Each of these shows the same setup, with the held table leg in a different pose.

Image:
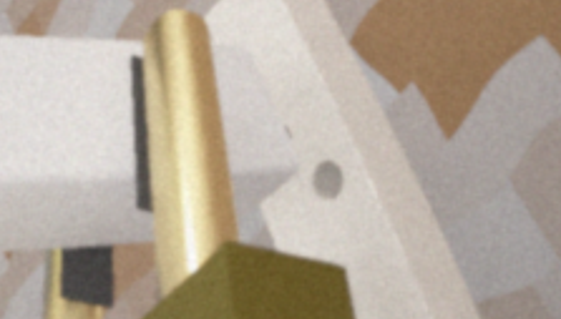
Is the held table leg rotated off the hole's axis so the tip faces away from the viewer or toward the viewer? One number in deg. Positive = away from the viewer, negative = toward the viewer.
-3.3

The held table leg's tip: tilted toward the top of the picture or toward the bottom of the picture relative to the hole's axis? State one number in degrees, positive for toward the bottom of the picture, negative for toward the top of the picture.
-2.4

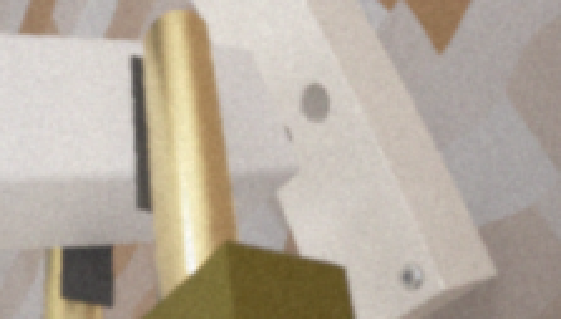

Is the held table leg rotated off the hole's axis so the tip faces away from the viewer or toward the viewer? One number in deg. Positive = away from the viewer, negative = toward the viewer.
1.4

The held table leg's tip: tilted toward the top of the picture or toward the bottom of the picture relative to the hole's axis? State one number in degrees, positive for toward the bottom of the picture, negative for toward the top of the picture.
1.5
